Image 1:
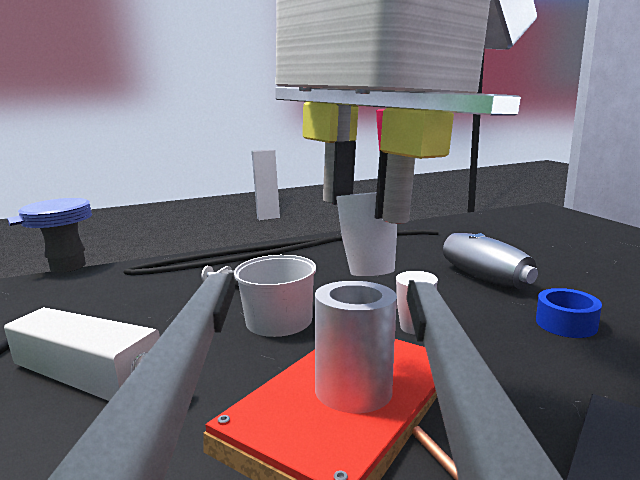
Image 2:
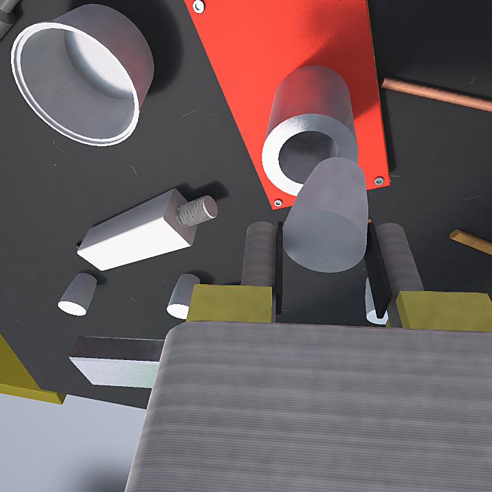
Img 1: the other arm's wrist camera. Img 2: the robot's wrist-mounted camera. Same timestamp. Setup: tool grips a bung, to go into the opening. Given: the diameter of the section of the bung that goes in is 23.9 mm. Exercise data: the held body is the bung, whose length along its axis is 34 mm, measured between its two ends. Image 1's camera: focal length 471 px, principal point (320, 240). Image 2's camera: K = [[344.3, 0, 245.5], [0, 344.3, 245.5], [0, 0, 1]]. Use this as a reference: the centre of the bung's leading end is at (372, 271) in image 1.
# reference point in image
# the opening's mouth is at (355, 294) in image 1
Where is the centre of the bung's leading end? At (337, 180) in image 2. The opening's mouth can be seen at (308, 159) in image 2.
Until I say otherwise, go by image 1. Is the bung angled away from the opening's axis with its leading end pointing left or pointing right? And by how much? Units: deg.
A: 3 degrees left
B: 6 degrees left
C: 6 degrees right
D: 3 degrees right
C
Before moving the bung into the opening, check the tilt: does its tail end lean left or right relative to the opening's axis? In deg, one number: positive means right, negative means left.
-6
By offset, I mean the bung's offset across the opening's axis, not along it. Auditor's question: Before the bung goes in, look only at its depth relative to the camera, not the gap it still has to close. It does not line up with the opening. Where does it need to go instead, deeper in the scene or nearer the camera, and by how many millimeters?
Deeper in the scene, 8 mm
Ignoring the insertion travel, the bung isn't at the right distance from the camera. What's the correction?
Move it farther from the camera.
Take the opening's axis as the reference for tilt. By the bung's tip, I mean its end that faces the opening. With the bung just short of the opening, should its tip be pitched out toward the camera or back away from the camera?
Back away from the camera
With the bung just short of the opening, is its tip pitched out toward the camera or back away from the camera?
Out toward the camera
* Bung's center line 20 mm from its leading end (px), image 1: (368, 225)
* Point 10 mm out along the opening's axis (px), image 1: (356, 273)
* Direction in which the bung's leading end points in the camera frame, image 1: [0.10, 0.99, 0.11]
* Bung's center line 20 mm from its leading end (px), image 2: (328, 214)
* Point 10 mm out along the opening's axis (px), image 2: (308, 173)
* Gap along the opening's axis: 14 mm
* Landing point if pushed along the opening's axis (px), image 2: (336, 160)
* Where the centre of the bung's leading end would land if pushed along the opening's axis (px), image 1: (371, 301)
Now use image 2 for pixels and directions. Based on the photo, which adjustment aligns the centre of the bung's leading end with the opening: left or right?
Left
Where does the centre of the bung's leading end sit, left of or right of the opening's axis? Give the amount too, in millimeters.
10 mm right
